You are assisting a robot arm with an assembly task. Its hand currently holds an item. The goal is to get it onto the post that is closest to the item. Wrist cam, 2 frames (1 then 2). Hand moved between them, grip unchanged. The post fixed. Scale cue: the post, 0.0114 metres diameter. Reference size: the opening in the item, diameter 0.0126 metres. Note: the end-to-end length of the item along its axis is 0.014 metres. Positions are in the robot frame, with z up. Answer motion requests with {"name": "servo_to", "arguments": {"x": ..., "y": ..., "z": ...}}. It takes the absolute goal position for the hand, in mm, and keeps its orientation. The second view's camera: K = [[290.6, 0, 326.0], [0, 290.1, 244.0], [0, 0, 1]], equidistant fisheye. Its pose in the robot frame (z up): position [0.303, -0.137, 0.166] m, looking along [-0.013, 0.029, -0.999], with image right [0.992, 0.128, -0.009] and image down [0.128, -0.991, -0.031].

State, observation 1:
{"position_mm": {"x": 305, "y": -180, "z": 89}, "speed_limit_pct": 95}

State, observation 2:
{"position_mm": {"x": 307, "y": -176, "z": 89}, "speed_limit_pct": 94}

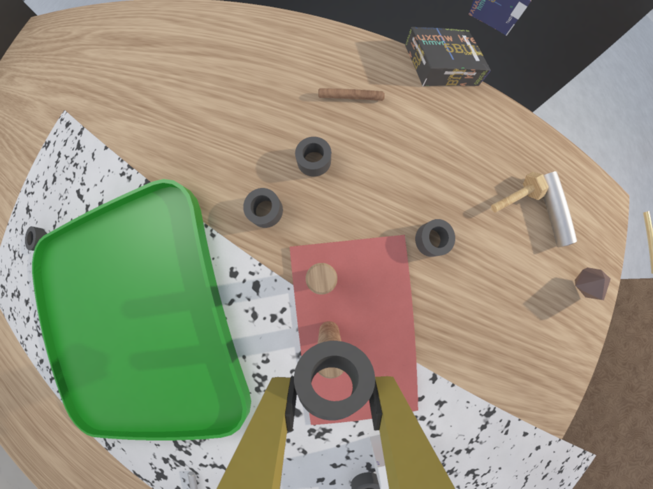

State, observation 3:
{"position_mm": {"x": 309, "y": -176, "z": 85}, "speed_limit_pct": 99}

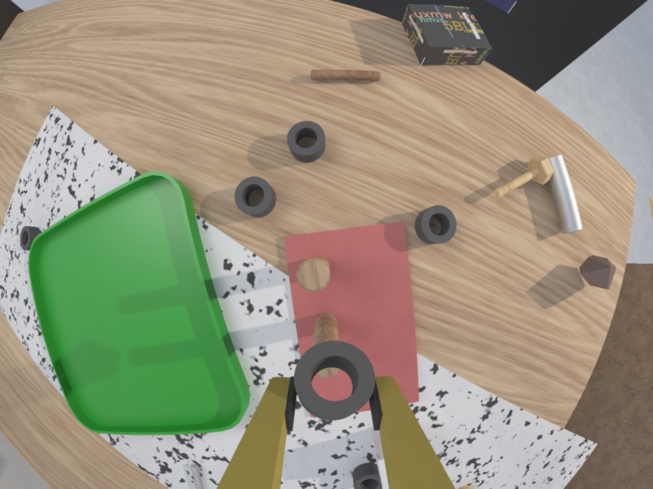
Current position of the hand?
{"x": 309, "y": -176, "z": 85}
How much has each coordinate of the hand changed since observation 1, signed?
{"x": 4, "y": 4, "z": -4}
